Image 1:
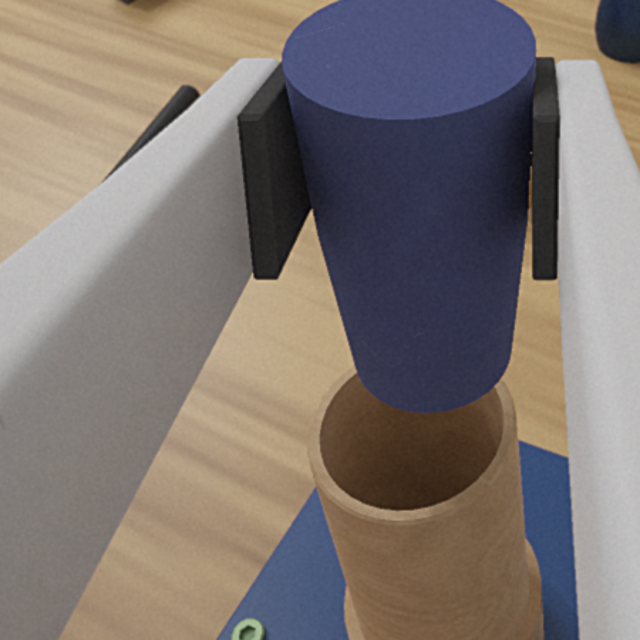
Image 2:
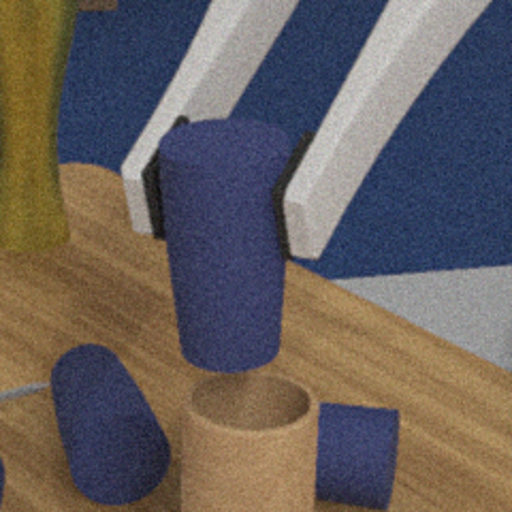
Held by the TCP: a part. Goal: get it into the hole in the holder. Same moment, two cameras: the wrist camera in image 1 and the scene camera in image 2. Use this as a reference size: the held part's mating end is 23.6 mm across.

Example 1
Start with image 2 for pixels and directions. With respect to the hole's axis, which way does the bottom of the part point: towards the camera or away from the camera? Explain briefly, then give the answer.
If it were straight, the part would be seen about 63° from end-on
It's seen about 62° from end-on
Its top leans 63 - 62 = 1° towards the camera, so its bottom points away from the camera
=> Away
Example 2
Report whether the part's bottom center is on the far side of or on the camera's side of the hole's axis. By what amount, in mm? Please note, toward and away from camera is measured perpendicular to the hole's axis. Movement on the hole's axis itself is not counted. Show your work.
Image 2: bottom at (230, 348), hole at (251, 400)
Image 1: bottom at (433, 348), hole at (412, 424)
Let g be the gap along the axis, d the offset away from image 2's camera, and s the offset to the right in image 2
s ≈ -4.5 mm
In image 2 it looks 10.1 mm out along the axis: 0.88 g + 0.47 d = 10.1
In image 1 it looks 8.5 mm out along the axis: 0.57 g - 0.81 d - 0.1 s = 8.5
Solving: g = 12.2 mm, d = -1.4 mm
=> Camera's side, 1.4 mm
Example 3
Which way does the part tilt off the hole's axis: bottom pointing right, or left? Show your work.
Bottom at (230, 348)
30 mm back along its center line: (225, 211)
If it were straight, that would be at (234, 209)
The difference has a component of 8.8 px left
At about 5.17 px/mm, that's 8.8 / 5.17 = 1.7 mm
Its top leans asin(1.7 / 30) = 3° that way, so its bottom points right
=> Right
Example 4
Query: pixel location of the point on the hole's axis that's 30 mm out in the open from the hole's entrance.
(255, 264)
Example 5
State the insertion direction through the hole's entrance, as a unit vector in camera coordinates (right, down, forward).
[-0.03, 0.94, 0.34]
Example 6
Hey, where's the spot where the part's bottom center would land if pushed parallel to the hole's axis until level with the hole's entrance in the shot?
(228, 402)
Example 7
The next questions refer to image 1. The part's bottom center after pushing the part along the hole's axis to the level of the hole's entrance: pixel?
(442, 405)
